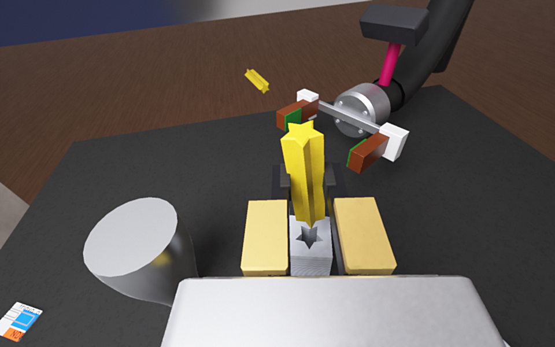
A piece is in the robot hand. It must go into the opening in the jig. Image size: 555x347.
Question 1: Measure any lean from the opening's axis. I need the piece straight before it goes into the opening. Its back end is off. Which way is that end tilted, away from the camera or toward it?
Toward the camera.
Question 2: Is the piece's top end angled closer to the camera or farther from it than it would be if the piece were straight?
It's angled closer to the camera.
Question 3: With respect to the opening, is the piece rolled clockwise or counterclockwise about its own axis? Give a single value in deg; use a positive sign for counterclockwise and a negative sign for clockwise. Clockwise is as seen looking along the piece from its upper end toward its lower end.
4
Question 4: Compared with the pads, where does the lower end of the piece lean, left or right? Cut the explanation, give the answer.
Right
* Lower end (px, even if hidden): [310, 216]
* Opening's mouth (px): [309, 236]
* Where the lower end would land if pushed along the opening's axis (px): [309, 235]
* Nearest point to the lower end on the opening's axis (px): [310, 216]
